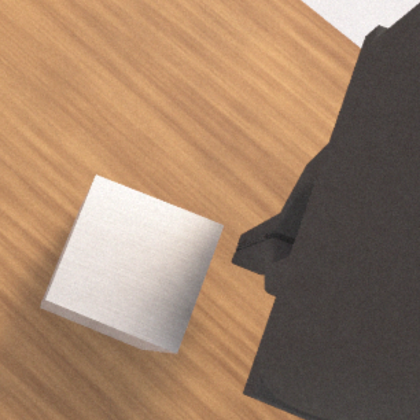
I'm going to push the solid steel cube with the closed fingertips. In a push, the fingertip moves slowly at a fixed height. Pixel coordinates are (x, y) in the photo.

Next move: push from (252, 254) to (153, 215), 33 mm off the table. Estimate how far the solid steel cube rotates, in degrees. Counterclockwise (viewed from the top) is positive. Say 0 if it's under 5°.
32
